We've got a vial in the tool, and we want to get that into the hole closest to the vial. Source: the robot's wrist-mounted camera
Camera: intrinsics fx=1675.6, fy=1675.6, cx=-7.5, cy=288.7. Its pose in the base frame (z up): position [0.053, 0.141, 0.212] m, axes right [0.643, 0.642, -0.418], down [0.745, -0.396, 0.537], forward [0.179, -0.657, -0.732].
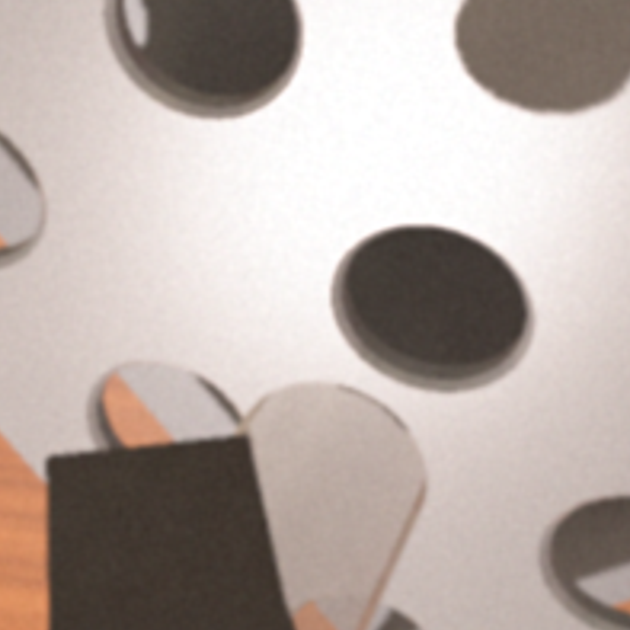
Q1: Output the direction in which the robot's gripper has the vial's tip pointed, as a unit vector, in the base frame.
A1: [0.13, -0.10, -0.99]
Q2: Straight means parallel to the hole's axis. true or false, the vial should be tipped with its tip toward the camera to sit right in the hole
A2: true
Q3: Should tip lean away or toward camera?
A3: toward
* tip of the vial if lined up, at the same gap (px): [330, 547]
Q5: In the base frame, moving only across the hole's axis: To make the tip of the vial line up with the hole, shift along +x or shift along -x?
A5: +x
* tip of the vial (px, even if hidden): [331, 463]
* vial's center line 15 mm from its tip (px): [286, 544]
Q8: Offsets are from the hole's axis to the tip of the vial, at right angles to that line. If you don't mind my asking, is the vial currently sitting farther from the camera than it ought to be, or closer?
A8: closer
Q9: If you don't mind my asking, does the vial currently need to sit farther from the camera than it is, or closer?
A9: farther
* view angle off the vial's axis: 33 deg
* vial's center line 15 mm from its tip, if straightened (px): [286, 565]
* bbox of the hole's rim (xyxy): [338, 230, 525, 385]
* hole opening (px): [429, 309]
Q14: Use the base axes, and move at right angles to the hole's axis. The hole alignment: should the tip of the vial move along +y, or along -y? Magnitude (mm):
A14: -y, 6.8 mm
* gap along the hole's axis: 43.8 mm
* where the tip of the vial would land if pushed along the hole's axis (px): [433, 232]
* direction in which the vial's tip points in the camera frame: [0.43, -0.40, 0.81]
